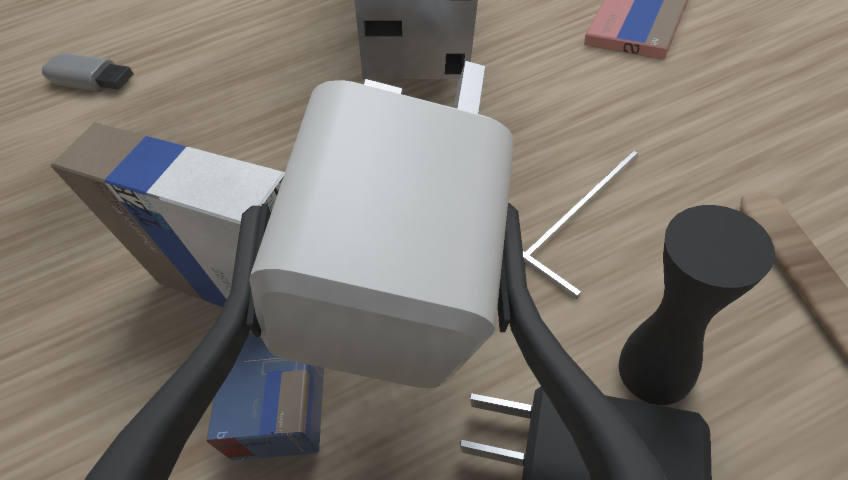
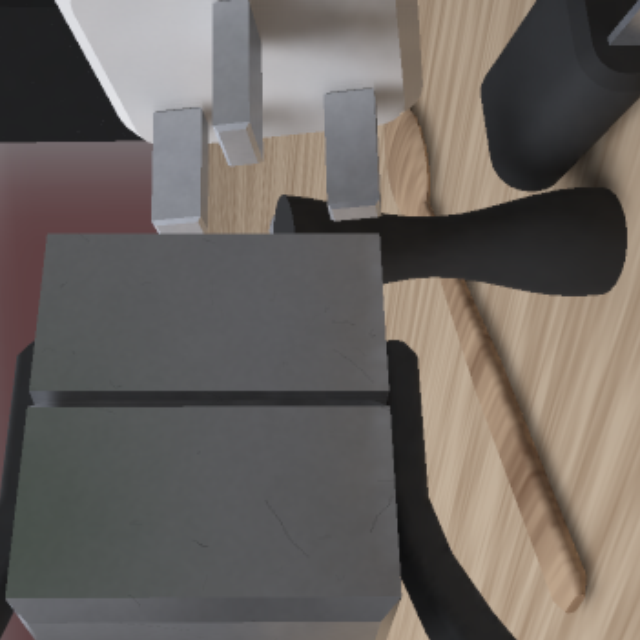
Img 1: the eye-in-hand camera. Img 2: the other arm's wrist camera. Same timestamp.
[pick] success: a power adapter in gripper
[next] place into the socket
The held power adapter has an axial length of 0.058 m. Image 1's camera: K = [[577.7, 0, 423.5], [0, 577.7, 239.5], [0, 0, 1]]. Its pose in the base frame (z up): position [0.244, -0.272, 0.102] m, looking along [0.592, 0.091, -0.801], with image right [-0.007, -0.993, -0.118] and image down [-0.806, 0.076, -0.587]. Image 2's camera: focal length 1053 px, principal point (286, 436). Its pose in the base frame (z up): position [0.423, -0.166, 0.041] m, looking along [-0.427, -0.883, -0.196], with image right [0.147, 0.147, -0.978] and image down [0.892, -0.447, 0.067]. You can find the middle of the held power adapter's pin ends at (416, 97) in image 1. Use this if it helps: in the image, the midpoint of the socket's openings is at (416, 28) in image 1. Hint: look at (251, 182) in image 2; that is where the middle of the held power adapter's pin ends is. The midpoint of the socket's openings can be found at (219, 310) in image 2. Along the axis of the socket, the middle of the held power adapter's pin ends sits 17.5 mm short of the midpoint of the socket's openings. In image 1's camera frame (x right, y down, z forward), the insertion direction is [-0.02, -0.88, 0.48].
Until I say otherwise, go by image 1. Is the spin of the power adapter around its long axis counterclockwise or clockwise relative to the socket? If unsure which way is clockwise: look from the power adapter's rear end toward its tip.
Clockwise

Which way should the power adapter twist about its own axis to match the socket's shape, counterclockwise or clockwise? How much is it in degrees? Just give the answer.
Counterclockwise, 10°

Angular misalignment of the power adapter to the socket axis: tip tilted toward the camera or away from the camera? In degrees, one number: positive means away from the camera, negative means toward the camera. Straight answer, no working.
1

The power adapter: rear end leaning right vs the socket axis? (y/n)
No

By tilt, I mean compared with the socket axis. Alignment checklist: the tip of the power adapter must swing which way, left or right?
left

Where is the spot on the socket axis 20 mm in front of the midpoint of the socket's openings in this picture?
(417, 95)

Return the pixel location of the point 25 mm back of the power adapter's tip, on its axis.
(396, 190)

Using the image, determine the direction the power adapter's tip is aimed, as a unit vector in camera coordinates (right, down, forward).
[0.16, -0.86, 0.48]

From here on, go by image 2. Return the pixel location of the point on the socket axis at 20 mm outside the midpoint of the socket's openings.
(222, 167)

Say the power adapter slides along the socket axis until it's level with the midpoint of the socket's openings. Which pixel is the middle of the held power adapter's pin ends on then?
(250, 309)

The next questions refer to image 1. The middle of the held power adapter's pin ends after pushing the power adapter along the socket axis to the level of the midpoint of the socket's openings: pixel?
(415, 39)

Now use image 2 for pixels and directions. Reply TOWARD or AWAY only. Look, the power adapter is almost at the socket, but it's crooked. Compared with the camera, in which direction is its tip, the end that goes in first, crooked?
AWAY

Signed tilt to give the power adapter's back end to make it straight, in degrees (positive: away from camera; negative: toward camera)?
+10°
